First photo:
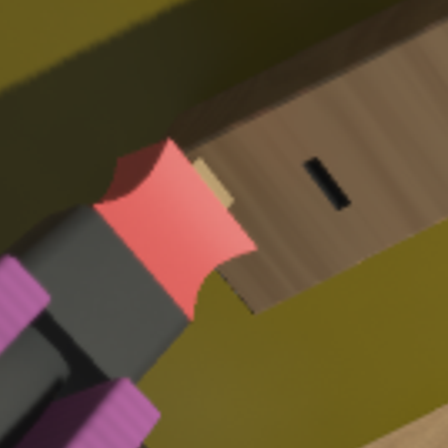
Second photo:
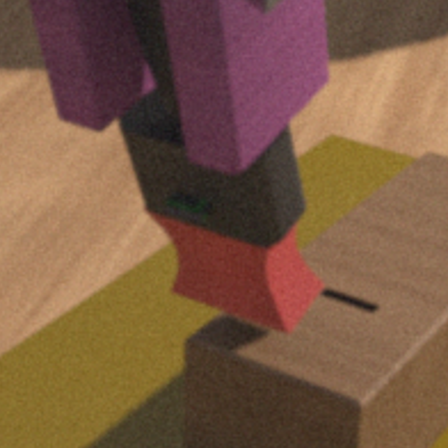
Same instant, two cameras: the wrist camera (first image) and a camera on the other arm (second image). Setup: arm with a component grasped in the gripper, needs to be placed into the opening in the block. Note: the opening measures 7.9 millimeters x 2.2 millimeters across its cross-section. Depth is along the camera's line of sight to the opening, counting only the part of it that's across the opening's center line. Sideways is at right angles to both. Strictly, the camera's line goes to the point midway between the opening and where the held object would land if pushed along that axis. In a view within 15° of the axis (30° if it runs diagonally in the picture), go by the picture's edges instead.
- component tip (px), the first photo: (213, 180)
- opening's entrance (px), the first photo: (327, 184)
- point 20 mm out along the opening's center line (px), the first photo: (296, 260)
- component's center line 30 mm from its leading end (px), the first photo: (51, 337)
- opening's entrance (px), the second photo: (349, 300)
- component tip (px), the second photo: (254, 317)
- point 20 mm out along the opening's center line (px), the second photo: (360, 156)
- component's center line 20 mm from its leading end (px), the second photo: (223, 200)
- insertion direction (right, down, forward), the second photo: [-0.04, 0.87, 0.50]
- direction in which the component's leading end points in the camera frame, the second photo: [0.16, 0.68, 0.71]
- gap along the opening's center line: 0.0004 m
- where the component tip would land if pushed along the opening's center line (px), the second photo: (254, 320)
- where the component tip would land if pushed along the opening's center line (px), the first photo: (214, 179)

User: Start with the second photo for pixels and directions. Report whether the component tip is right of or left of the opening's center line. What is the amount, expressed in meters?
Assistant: left, 0.0117 m

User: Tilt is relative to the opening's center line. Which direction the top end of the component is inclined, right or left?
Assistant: It is inclined to the left.

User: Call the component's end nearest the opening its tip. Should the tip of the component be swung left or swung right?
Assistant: It should be swung left.

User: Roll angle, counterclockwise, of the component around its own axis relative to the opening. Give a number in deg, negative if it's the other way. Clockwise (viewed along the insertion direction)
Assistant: 0

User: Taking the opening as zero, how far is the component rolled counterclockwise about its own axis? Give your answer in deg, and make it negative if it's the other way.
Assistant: 0

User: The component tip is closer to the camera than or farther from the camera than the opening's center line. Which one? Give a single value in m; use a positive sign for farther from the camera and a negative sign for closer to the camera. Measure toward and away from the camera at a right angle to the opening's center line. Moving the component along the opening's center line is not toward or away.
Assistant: -0.0061

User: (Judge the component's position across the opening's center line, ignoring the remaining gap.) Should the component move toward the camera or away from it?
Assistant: away

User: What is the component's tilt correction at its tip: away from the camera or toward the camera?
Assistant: The tip needs 17° toward the camera.

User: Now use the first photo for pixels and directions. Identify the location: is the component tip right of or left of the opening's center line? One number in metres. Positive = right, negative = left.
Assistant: -0.0121
